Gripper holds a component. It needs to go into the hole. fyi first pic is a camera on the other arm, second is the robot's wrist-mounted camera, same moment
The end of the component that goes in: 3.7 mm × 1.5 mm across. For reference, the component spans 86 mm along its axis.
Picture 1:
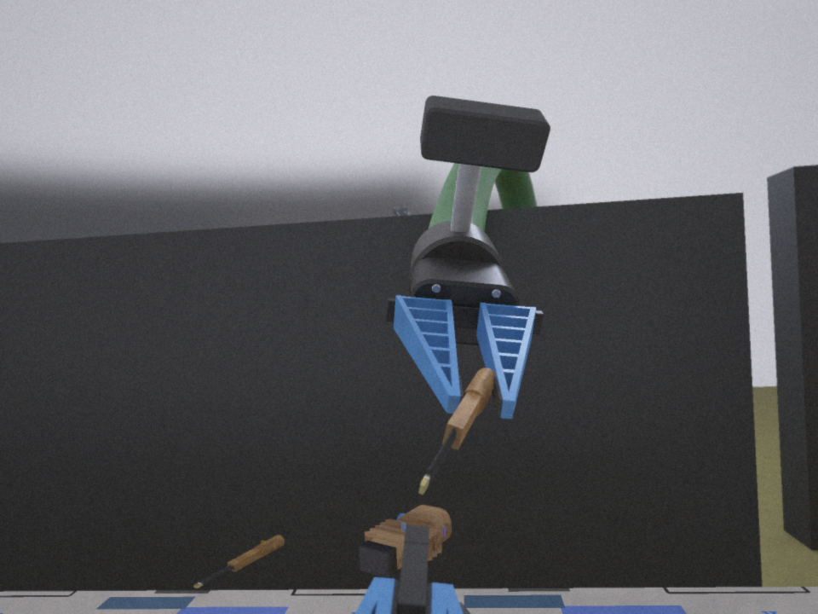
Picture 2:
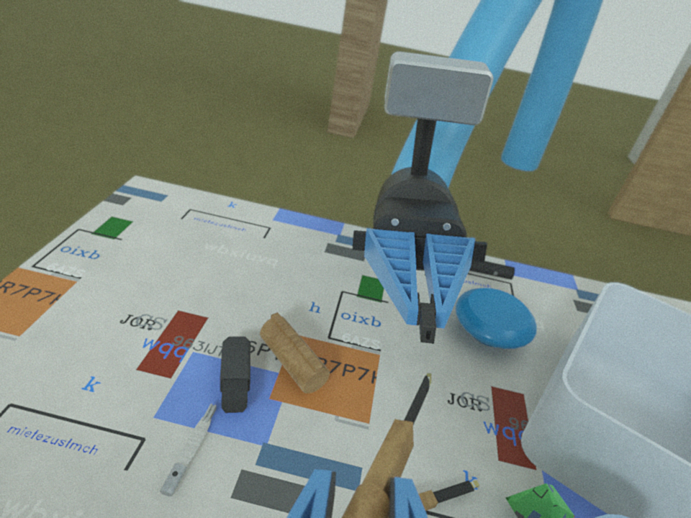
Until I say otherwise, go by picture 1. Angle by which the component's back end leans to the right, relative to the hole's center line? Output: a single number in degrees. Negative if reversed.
16
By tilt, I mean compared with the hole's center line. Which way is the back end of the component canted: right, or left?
It's canted right.
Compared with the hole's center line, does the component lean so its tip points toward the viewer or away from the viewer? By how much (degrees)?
toward, 1°
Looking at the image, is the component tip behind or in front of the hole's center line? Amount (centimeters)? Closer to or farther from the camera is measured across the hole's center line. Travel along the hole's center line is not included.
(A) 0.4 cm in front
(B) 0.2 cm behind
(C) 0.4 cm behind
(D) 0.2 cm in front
C
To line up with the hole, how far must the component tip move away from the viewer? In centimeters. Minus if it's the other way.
-0.4
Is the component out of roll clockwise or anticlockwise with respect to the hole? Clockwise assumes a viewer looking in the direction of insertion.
anticlockwise
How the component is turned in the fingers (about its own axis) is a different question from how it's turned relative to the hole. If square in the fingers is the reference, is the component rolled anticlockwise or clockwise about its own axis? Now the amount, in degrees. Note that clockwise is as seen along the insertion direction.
anticlockwise, 7°
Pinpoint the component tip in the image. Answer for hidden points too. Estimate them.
(421, 489)
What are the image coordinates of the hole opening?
(416, 538)
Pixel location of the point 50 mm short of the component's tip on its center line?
(464, 415)
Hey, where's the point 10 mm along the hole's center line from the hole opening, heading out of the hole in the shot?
(418, 511)
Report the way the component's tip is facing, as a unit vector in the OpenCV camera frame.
[-0.34, 0.25, -0.91]
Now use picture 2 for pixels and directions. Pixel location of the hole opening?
(428, 335)
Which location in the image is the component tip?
(429, 376)
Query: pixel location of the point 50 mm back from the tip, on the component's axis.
(386, 470)
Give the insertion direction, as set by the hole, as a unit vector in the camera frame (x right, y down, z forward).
[0.11, -0.32, 0.94]
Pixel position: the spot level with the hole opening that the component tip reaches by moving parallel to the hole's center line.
(426, 343)
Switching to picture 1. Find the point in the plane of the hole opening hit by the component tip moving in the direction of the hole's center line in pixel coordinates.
(416, 551)
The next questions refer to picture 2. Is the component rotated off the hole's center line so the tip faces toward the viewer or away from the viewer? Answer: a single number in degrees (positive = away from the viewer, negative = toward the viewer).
3
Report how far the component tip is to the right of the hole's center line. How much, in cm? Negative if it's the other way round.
-0.1
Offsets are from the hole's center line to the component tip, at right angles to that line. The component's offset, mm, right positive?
-1 mm
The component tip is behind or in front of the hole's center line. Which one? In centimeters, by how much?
behind, 0.4 cm
